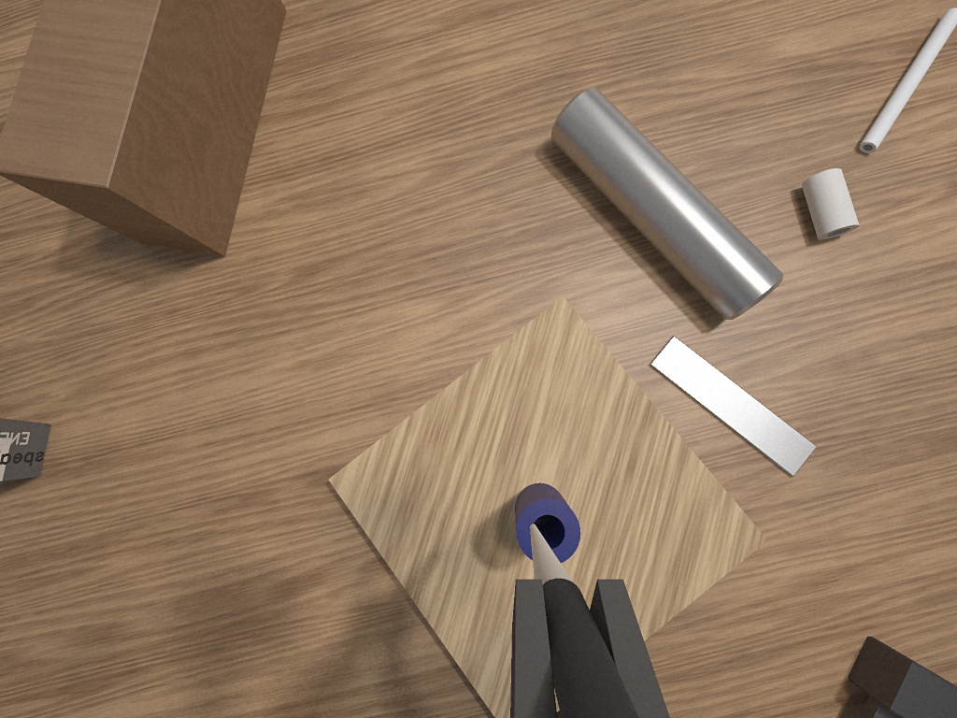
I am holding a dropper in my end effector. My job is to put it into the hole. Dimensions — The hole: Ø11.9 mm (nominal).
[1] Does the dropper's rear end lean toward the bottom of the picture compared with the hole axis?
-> yes
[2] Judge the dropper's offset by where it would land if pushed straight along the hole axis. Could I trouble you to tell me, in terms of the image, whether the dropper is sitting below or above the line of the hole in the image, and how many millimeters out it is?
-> Above, 10 mm
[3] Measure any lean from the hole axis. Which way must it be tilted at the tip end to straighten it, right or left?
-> right
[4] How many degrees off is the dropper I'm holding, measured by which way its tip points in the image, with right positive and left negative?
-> -4°
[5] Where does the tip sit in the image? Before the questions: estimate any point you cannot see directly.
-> [533, 527]
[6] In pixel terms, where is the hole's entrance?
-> [548, 531]
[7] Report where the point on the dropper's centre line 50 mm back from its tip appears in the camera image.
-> [564, 618]
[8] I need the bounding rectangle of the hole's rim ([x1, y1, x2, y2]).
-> [531, 514, 565, 549]
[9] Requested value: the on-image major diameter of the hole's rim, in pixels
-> 35 px
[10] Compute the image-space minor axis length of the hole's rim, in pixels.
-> 33 px
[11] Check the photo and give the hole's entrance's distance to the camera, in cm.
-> 18.7 cm
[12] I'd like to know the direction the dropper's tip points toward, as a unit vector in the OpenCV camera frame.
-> [0.00, 0.02, 1.00]
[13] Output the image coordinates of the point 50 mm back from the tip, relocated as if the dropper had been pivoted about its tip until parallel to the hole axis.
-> [545, 586]
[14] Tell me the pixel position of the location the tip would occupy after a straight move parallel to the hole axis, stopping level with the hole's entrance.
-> [527, 503]
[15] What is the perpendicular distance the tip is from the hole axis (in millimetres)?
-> 12 mm
